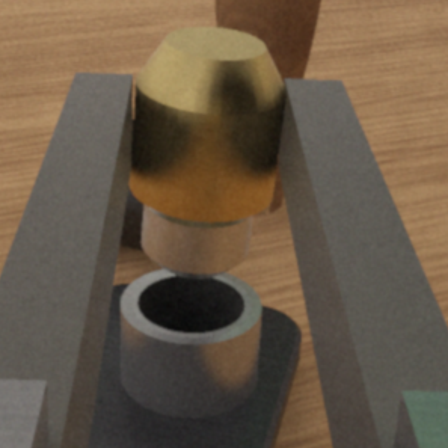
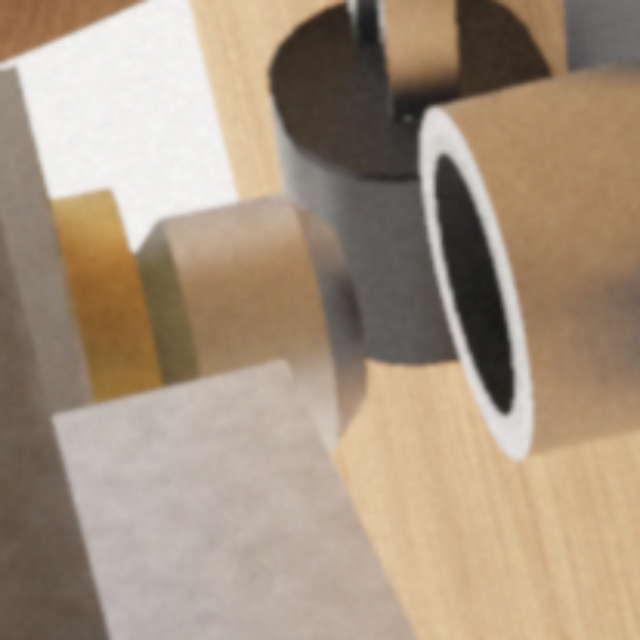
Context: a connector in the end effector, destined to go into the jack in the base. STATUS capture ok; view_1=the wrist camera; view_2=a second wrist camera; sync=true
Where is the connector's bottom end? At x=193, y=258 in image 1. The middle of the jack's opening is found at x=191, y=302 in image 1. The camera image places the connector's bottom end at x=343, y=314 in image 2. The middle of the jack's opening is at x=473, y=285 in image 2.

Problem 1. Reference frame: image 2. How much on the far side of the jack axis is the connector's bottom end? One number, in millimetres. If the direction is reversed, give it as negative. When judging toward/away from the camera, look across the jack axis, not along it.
0
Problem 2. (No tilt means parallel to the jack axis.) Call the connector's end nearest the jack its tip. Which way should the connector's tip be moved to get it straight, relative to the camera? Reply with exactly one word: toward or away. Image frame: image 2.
toward
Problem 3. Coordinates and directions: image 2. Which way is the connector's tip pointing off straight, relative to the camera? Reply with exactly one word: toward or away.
away
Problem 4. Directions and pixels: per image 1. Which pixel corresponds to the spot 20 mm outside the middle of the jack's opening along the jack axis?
x=194, y=200
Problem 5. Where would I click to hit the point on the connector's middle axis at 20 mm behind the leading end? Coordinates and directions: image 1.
x=204, y=153
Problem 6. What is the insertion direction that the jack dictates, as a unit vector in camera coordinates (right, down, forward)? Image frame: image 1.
[-0.03, 0.92, 0.39]
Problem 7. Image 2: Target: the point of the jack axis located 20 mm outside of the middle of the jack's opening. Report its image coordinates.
x=187, y=355
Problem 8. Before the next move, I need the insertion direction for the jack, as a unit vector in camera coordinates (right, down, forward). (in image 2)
[0.97, -0.24, -0.10]
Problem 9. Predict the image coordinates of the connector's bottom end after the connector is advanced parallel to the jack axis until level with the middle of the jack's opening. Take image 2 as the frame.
x=473, y=282
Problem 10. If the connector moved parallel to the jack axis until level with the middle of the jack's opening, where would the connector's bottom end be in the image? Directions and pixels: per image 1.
x=192, y=302
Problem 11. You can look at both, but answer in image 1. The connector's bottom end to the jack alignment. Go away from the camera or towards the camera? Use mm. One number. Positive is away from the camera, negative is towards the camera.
0
